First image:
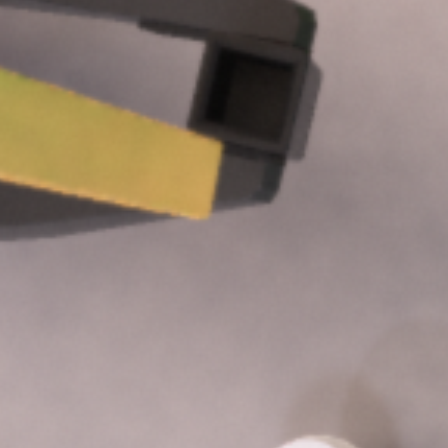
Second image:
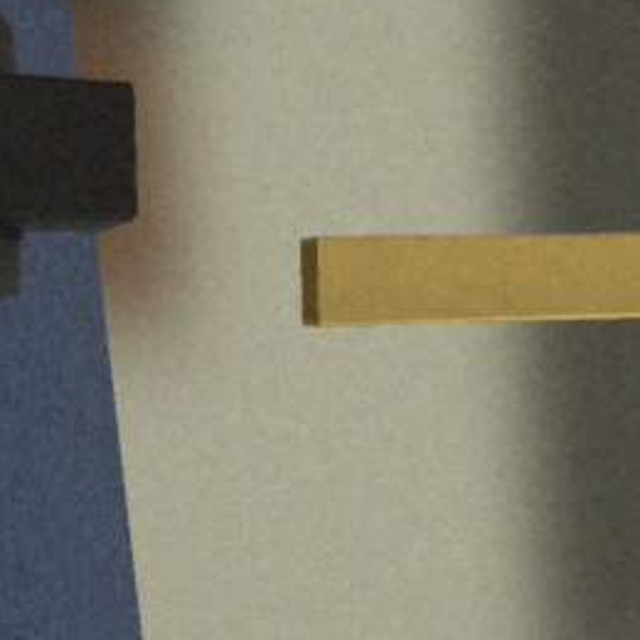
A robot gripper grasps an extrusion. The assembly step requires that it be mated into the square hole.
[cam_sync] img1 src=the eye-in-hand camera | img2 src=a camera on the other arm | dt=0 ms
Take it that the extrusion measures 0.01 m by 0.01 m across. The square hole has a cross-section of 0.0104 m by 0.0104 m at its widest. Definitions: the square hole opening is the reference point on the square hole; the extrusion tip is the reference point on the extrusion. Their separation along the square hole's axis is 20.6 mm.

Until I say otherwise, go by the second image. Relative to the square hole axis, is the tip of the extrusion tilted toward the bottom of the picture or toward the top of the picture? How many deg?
2° down
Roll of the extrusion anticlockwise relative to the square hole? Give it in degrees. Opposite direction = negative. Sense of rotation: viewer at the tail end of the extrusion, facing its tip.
3
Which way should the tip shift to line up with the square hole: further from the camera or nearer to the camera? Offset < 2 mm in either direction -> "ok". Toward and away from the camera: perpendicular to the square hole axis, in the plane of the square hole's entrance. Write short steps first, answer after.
Tip at (309, 282), square hole at (117, 159)
Gap along the axis ≈ 20.6 mm
Pushed straight in, it lands at (129, 281)
Its miss has a component of 13.3 px nearer to the camera
Scale that way ≈ 2.76 px/mm
Offset = 13.3 / 2.76 = 4.8 mm
So: further
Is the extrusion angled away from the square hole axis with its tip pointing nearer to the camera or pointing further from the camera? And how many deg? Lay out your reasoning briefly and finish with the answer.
Tip at (309, 282)
30 mm back along its center line: (557, 277)
If it were straight, that would be at (533, 283)
The difference has a component of 29.6 px nearer to the camera
At about 4.55 px/mm, that's 29.6 / 4.55 = 6.5 mm
Its tail end leans asin(6.5 / 30) = 13° that way, so its tip points further from the camera
So: 13° further
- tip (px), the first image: (179, 174)
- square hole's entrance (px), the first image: (247, 91)
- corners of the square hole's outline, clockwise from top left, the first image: (219, 45), (293, 63), (276, 137), (202, 119)
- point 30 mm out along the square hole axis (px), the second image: (367, 171)
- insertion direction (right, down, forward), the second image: [-0.86, 0.02, -0.50]
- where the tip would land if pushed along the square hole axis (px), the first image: (202, 180)
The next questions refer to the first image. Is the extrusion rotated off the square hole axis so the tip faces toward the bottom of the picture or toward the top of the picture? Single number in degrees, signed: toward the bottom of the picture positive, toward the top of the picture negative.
4
